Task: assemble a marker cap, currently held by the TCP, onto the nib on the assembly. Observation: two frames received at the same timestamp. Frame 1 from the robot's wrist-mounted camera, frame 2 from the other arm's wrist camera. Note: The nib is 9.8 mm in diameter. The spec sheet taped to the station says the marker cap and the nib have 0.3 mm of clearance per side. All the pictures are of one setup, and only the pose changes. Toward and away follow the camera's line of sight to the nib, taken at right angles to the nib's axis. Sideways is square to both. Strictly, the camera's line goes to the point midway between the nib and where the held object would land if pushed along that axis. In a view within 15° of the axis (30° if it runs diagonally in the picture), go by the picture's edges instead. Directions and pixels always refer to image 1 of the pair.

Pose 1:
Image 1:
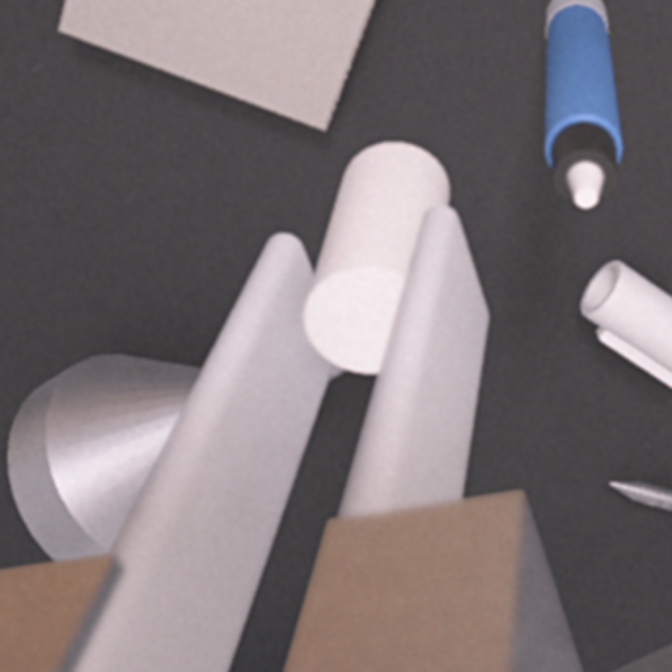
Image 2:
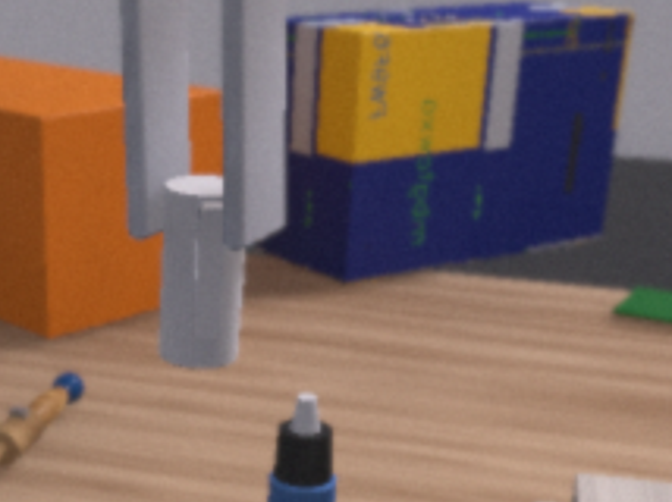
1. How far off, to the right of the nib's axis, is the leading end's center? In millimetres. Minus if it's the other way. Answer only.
-25.1

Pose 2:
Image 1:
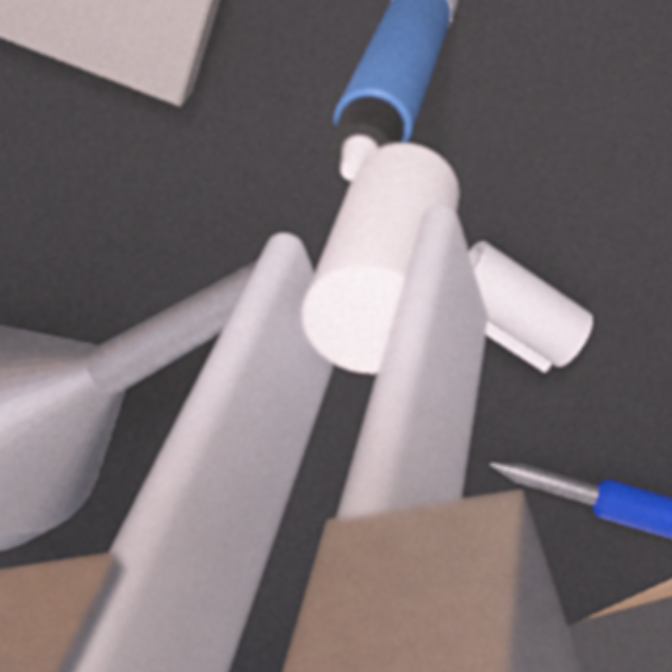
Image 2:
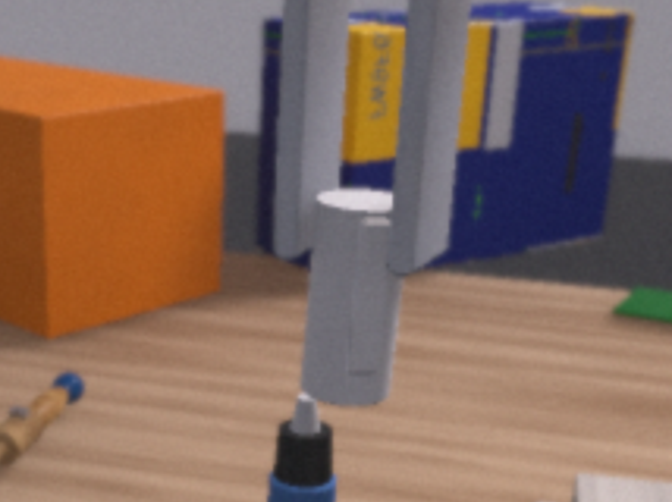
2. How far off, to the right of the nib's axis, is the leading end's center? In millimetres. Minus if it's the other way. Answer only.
7.5
